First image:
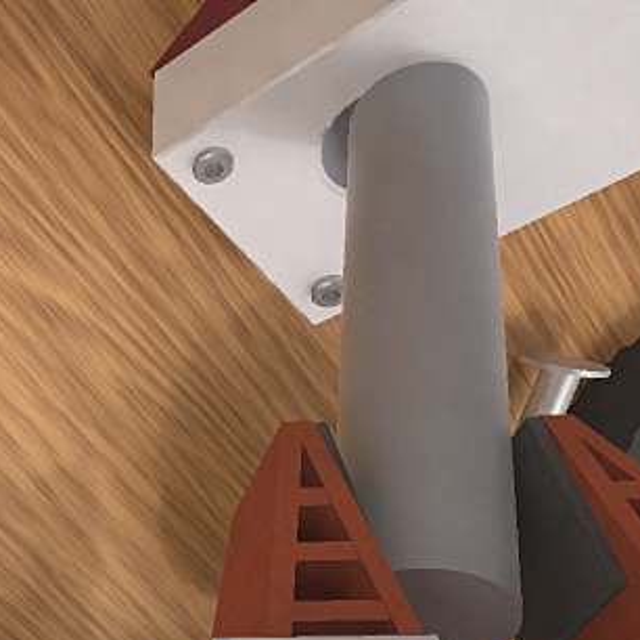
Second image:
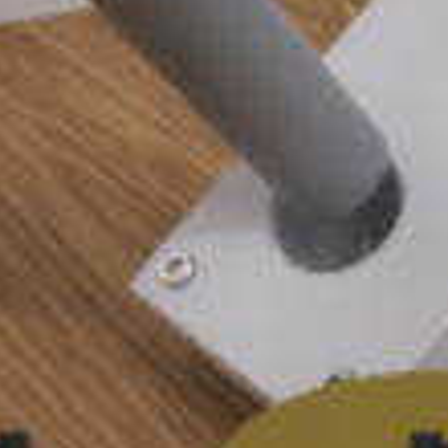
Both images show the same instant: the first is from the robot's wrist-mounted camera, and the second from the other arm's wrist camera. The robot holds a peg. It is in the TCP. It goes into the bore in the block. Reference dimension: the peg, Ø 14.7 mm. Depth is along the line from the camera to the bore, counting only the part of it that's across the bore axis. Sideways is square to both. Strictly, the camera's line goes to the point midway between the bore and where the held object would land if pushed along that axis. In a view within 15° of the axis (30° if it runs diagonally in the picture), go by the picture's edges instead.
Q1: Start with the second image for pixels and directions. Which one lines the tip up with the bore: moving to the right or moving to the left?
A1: Left

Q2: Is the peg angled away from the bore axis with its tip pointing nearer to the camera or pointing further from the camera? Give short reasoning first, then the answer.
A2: If it were straight, the peg would be seen about 40° from end-on
It's seen about 45° from end-on
Its back end leans 45 - 40 = 5° further from the camera, so its tip points nearer to the camera
Answer: Nearer

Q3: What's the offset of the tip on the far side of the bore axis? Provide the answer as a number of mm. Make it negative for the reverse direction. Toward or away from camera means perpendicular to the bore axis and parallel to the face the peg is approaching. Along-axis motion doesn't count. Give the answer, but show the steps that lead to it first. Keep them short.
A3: The second image: tip at (334, 168), bore at (334, 208)
The first image: tip at (417, 117), bore at (395, 145)
Let g be the gap along the axis, d the offset away from the second image's camera, and s the offset to the right in the second image
s ≈ 3.0 mm
In the second image it looks 3.9 mm out along the axis: 0.63 g + 0.78 d - 0.01 s = 3.9
In the first image it looks -2.5 mm out along the axis: 0.62 g - 0.78 d - 0.07 s = -2.5
Solving: g = 1.3 mm, d = 4.0 mm
Answer: 4.0

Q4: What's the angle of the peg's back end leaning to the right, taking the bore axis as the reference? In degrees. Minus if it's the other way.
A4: -4

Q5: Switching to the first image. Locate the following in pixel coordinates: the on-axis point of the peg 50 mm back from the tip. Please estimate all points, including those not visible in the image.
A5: (420, 403)

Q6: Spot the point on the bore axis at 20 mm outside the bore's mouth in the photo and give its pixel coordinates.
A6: (409, 252)

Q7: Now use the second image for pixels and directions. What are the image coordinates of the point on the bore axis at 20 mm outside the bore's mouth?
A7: (264, 119)

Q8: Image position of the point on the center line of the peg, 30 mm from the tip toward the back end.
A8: (204, 24)

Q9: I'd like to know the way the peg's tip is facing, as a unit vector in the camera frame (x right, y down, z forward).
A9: [0.52, 0.56, 0.64]

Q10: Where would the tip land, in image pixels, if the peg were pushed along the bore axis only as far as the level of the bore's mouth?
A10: (338, 173)

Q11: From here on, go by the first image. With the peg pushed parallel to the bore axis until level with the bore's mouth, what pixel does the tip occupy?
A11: (416, 111)
